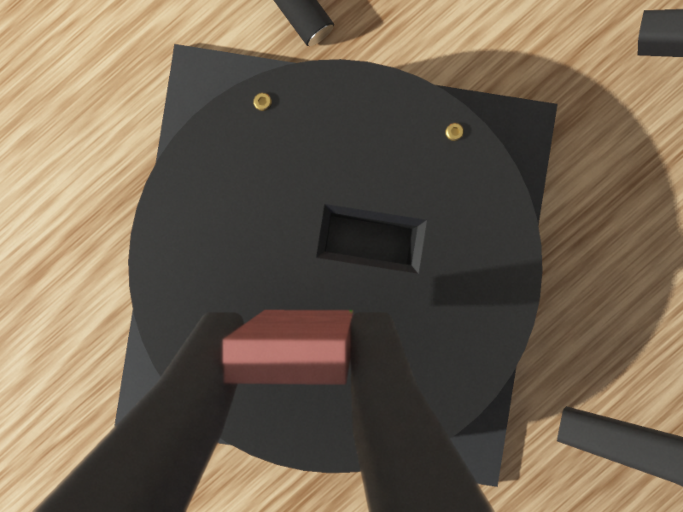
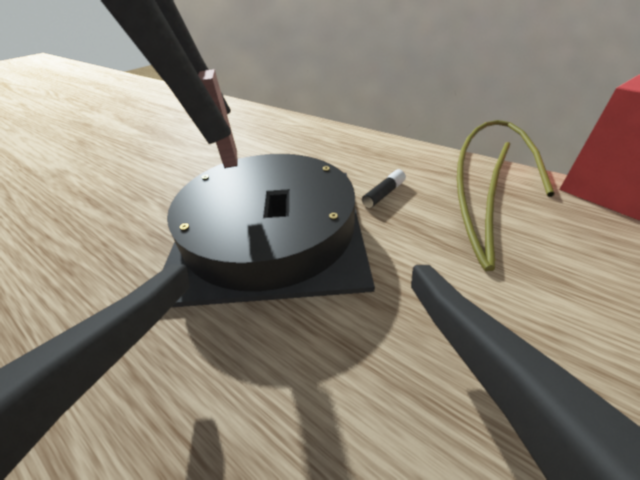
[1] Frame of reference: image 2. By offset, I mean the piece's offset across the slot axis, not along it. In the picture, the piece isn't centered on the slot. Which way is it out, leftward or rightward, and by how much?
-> Leftward, 20.4 mm

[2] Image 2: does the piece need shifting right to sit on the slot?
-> yes

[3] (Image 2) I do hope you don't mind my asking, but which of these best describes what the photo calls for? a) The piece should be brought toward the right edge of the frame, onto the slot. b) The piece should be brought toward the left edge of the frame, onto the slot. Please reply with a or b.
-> a

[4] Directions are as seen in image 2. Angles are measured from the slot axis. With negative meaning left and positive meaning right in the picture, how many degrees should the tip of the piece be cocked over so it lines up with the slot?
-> -2°

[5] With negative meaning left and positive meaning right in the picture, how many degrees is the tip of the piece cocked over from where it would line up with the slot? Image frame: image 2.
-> 2°

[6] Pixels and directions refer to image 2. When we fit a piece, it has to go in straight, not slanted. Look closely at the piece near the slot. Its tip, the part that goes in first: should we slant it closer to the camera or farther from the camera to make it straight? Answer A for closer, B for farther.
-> B

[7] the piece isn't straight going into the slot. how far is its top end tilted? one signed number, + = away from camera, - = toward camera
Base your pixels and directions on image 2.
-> +3°

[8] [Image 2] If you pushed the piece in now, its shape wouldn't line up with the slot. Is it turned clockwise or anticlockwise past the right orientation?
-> It's turned anticlockwise past it.

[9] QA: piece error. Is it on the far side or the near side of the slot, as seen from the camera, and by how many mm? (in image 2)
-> Far side, 16.9 mm

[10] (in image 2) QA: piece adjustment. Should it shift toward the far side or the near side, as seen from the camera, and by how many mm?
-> Near side, 16.9 mm
